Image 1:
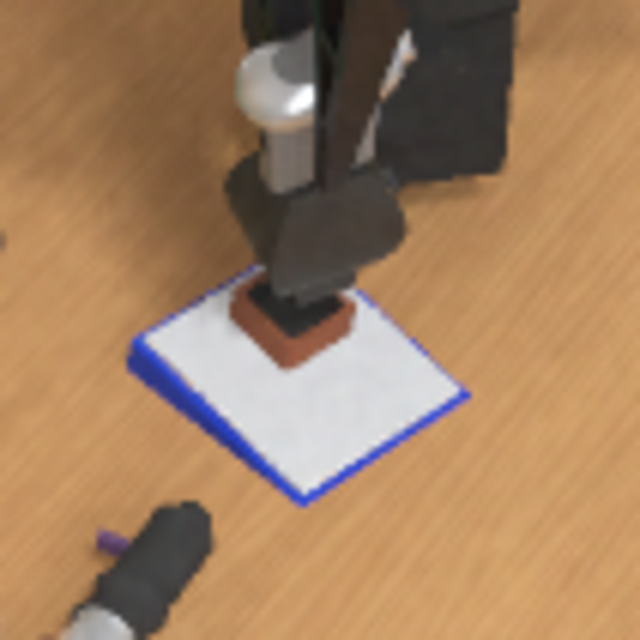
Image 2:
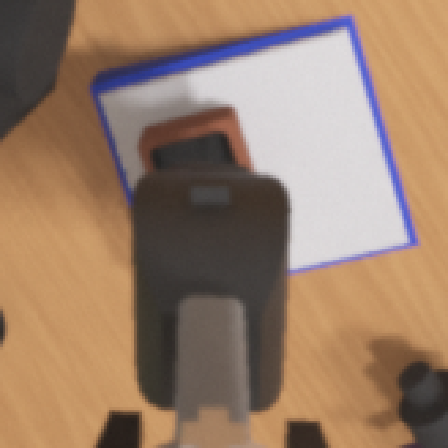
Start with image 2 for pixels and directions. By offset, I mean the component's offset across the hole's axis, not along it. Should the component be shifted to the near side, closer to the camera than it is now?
No

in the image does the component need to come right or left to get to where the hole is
left

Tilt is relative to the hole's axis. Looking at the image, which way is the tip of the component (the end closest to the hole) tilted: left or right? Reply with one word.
left

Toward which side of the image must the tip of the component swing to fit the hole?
Right

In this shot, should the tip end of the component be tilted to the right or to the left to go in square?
It should be tilted to the right.

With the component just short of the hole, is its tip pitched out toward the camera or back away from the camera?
Out toward the camera

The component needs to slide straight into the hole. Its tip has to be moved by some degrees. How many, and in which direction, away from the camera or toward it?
9 degrees, away from the camera.

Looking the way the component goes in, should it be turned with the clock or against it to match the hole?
Against it

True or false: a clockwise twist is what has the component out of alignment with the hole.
True
